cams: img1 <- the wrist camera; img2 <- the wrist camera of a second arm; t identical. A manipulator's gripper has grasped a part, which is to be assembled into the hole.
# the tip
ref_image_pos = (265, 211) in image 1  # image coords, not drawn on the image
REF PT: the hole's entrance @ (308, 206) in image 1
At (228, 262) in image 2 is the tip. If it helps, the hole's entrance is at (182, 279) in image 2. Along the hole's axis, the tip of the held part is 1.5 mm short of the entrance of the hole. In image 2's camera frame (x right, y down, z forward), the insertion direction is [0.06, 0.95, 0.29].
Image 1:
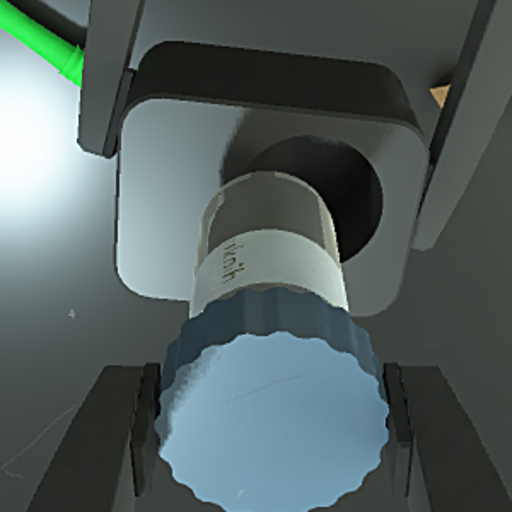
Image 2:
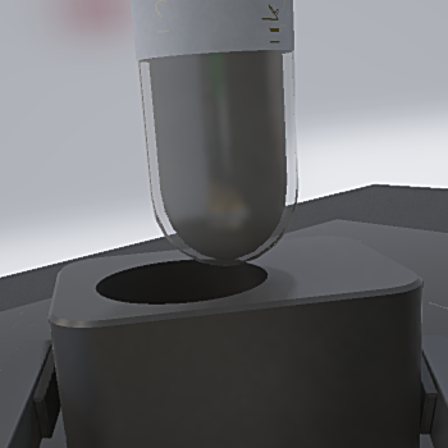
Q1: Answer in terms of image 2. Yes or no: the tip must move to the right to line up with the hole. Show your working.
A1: Tip at (228, 262), hole at (182, 279)
Gap along the axis ≈ 1.5 mm
Pushed straight in, it lands at (229, 272)
Its miss has a component of 47.5 px to the right
Scale that way ≈ 6.82 px/mm
Offset = 47.5 / 6.82 = 7.0 mm
Answer: No
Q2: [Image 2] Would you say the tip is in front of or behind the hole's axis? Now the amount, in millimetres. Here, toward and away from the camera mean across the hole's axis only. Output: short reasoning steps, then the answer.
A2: Image 2: tip at (228, 262), hole at (182, 279)
Image 1: tip at (265, 211), hole at (308, 206)
Let g be the gap along the axis, d the offset away from image 2's camera, and s the offset to the right in image 2
s ≈ 7.0 mm
In image 2 it looks 1.9 mm out along the axis: 0.97 g + 0.25 d - 0.01 s = 1.9
In image 1 it looks -0.1 mm out along the axis: 0.42 g + 0.84 d - 0.33 s = -0.1
Solving: g = 1.6 mm, d = 1.9 mm
Answer: Behind, 1.9 mm
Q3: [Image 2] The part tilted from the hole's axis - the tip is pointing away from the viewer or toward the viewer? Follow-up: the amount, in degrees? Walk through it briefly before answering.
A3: If it were straight, the part would be seen about 77° from end-on
It's seen about 77° from end-on
Its back end leans 77 - 77 = 0°
Answer: 0°
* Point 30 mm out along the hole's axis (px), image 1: (319, 296)
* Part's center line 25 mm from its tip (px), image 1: (268, 285)
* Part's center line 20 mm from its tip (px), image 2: (219, 122)
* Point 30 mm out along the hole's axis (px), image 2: (163, 61)
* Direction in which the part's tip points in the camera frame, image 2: [0.06, 0.95, 0.29]
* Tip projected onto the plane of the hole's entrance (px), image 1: (265, 207)
